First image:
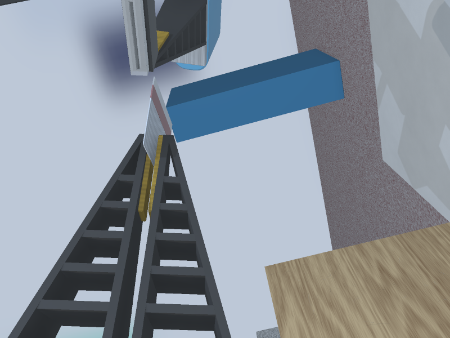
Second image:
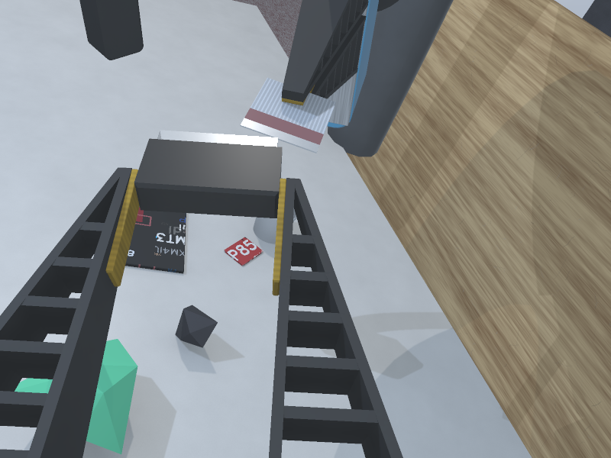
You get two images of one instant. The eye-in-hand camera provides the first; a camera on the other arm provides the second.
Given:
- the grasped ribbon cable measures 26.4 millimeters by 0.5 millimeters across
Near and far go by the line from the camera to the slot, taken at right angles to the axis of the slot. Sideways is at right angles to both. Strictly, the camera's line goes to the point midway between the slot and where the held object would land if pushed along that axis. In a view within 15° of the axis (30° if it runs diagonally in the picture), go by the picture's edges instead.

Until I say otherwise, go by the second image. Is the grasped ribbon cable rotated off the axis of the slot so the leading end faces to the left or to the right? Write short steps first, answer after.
Leading end at (278, 139)
10 mm back along its center line: (286, 121)
If it were straight, that would be at (280, 120)
The difference has a component of 6.8 px to the right
At about 2.96 px/mm, that's 6.8 / 2.96 = 2.3 mm
Its rear end leans asin(2.3 / 10) = 13° that way, so its leading end points to the left
So: Left
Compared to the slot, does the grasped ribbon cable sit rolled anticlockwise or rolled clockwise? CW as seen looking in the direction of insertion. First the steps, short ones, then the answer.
Across its leading end, its midline runs from (242, 126) to (314, 152)
Matched to the slot, that would run from (241, 131) to (315, 147)
So it's rolled about 10° anticlockwise
So: Anticlockwise
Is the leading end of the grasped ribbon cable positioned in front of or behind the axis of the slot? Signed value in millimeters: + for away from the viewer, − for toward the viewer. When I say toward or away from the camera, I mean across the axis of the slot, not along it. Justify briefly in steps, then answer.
The second image: leading end at (278, 139), slot at (219, 143)
The first image: leading end at (163, 102), slot at (134, 37)
Let g be the gap along the axis, d the offset away from the second image's camera, and s the offset to the right in the second image
s ≈ 17.3 mm
In the second image it looks 5.5 mm out along the axis: 0.64 g - 0.77 d + 0.07 s = 5.5
In the first image it looks 18.0 mm across the axis (right is positive): 0.85 d + 0.52 s = 18.0
Solving: g = 19.4 mm, d = 10.6 mm
So: 10.6
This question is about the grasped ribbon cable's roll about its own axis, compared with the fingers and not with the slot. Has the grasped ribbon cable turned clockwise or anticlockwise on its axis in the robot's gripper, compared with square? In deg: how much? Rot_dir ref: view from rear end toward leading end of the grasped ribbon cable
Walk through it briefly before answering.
Across its leading end, its midline runs from (242, 126) to (314, 152)
Square in the fingers, that would run from (241, 131) to (315, 147)
So it's rolled about 10° anticlockwise
So: Anticlockwise, 10°
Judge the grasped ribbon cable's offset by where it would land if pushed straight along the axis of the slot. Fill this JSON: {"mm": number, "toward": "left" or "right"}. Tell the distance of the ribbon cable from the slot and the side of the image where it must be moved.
{"mm": 17.3, "toward": "left"}
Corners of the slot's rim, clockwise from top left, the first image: (129, 2), (132, 2), (139, 69), (137, 69)
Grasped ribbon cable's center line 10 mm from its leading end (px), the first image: (160, 122)
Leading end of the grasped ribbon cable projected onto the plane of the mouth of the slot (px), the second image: (274, 179)
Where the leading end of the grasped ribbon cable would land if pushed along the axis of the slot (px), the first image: (169, 75)
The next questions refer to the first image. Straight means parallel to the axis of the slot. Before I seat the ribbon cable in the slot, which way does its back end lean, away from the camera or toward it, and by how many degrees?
Away from the camera, by 13 degrees.
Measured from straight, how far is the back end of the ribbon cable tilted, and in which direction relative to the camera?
13°, away from the camera
